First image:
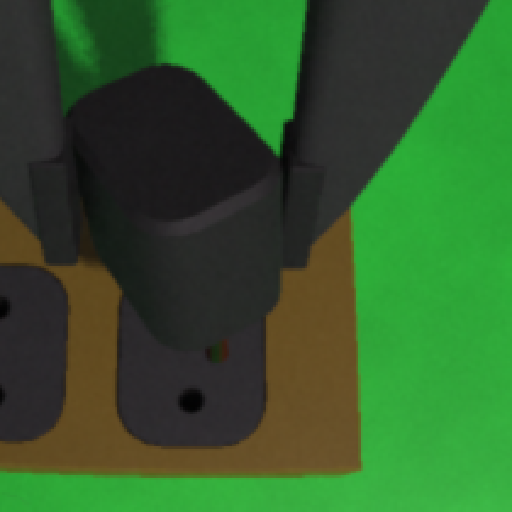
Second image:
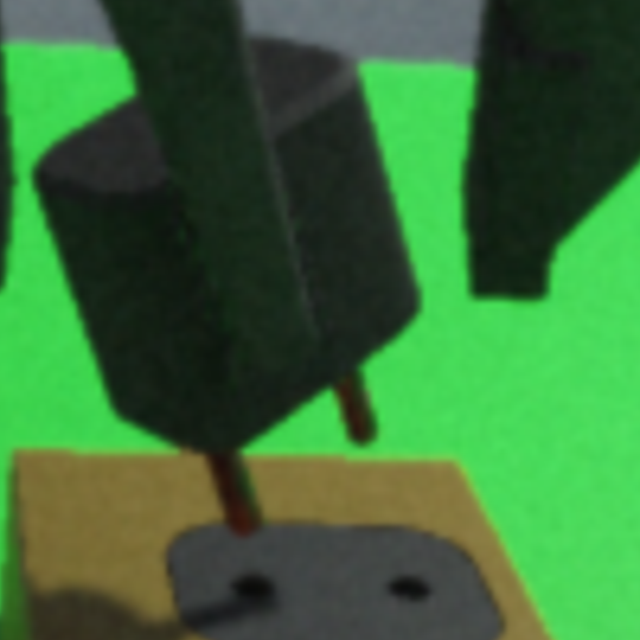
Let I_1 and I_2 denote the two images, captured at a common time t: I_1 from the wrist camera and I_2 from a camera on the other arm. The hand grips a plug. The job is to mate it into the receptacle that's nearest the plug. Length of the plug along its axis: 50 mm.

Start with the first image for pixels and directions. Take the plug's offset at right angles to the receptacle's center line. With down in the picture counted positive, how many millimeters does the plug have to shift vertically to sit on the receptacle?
4.3 mm
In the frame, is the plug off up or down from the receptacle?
up
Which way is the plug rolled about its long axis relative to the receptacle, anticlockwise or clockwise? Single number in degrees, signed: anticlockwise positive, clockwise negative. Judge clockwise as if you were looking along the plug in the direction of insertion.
31.4
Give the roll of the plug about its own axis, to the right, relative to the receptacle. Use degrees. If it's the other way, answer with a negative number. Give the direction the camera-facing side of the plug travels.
31.4
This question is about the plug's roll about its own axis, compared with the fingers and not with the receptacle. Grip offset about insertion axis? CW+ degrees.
-30.4°
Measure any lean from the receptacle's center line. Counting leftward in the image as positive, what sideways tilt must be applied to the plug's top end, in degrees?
-4.6°
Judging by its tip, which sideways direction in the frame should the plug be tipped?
Left
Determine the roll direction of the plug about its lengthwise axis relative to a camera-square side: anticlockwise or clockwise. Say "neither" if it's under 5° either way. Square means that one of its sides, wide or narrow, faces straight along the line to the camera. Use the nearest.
anticlockwise
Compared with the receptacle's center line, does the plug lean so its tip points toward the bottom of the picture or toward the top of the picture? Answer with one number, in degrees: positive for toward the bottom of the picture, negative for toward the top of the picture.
21.6
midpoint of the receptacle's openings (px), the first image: (191, 354)
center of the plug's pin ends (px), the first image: (192, 320)
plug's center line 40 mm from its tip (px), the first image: (172, 179)
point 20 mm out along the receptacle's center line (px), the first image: (192, 335)
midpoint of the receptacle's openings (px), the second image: (331, 586)
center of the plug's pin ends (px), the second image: (307, 482)
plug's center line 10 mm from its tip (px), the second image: (285, 412)
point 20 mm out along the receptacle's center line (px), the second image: (349, 433)
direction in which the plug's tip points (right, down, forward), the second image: [0.27, 0.88, 0.40]
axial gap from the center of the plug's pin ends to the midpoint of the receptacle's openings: 13.5 mm
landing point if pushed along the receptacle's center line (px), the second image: (296, 585)
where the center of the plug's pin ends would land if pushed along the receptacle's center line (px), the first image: (191, 334)
